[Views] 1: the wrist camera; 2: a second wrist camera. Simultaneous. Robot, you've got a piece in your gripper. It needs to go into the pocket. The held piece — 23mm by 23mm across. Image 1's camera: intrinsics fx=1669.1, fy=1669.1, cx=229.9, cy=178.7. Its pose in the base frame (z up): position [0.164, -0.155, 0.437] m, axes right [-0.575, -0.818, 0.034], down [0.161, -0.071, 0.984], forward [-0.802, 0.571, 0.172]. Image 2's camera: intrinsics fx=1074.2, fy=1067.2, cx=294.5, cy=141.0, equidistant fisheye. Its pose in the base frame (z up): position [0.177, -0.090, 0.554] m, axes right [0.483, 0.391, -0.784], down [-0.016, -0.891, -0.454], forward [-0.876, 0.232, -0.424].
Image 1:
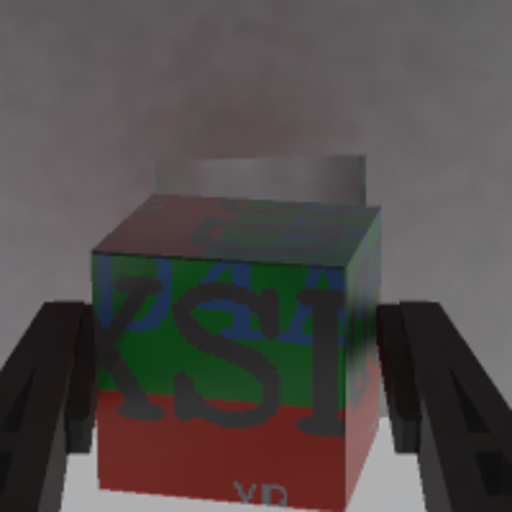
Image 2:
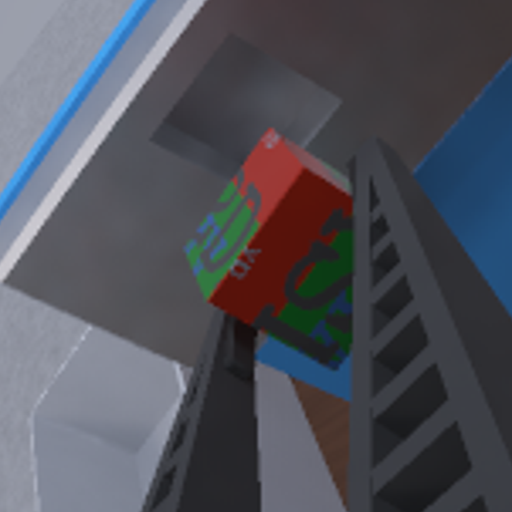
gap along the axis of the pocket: 31.5 mm
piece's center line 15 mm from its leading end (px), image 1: [231, 362]
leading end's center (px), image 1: [266, 310]
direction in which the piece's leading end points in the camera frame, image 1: [0.24, -0.25, 0.94]
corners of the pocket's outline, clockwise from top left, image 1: [150, 161], [365, 154], [370, 362], [159, 369]
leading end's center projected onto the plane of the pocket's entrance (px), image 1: [260, 243]
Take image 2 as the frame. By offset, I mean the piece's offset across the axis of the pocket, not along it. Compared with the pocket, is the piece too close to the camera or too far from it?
Too far
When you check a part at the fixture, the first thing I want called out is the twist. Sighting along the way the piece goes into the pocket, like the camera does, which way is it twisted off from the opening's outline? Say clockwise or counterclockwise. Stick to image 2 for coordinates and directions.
clockwise
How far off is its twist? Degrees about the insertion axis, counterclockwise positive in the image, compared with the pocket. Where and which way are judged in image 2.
-2
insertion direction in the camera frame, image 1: [0.00, -0.17, 0.99]
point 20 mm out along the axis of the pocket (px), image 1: [264, 304]
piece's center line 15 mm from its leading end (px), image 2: [310, 260]
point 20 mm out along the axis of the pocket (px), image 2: [262, 179]
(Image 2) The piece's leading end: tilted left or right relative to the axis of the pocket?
left
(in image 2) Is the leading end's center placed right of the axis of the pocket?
yes
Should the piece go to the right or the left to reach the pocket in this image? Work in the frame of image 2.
The left
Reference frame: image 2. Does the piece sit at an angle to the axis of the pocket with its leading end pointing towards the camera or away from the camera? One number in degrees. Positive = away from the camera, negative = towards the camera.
12
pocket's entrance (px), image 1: [261, 263]
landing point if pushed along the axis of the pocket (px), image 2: [256, 126]
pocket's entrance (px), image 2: [246, 120]
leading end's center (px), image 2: [285, 224]
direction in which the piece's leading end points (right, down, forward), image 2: [-0.25, -0.27, 0.93]
